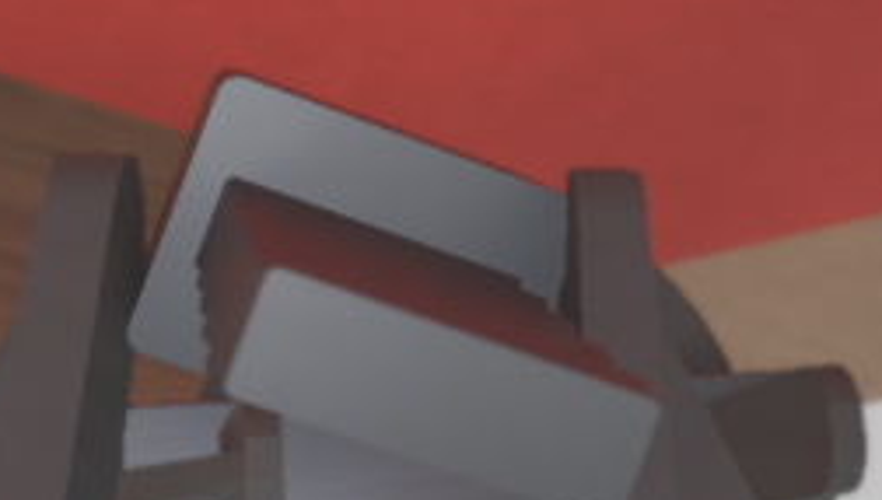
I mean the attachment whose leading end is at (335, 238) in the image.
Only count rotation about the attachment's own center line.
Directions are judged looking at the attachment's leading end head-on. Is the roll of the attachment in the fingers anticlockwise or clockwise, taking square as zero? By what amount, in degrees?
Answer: Anticlockwise, 19 degrees
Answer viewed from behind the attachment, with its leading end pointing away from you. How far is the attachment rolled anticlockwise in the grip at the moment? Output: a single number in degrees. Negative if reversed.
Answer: -19
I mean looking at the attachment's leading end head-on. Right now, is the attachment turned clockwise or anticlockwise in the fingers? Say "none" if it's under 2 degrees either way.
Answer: Anticlockwise
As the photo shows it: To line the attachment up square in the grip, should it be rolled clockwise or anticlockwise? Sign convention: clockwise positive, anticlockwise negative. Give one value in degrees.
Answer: -19
